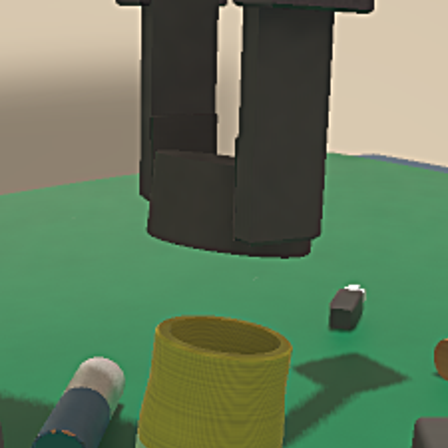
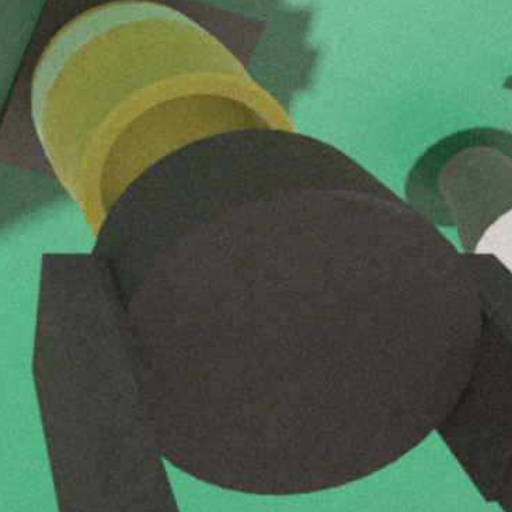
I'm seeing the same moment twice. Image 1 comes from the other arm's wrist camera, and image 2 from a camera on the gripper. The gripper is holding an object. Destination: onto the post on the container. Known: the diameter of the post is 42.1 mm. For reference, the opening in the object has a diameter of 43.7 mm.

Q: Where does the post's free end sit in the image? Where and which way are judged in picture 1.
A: [224, 335]

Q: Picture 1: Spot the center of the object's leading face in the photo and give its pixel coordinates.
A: [228, 241]

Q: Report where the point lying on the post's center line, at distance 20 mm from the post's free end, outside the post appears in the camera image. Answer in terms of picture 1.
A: [233, 271]

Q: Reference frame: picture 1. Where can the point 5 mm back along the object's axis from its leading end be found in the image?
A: [230, 224]

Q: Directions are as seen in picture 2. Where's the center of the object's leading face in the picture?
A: [240, 270]

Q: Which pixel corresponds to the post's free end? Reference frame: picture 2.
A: [191, 180]

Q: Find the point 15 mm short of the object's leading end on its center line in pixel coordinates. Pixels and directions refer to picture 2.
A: [273, 318]

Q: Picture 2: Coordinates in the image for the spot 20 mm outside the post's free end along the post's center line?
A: [227, 227]

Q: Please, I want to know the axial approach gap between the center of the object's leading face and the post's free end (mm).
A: 29

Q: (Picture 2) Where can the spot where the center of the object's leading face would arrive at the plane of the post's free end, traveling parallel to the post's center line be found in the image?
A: [186, 195]

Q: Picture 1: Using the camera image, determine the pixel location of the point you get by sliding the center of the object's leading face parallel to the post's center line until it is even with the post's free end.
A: [215, 334]

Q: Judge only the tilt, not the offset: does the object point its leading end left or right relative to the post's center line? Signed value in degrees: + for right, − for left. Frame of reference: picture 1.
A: 0

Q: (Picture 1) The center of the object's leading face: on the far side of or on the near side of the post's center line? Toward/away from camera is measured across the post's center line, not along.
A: Near side

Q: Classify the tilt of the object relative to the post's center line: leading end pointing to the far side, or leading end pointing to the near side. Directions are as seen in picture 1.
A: Near side

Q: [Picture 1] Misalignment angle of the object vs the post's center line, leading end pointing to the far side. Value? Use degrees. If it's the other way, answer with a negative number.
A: -2

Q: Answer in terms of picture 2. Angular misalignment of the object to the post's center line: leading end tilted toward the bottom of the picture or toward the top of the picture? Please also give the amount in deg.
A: 1 degree down
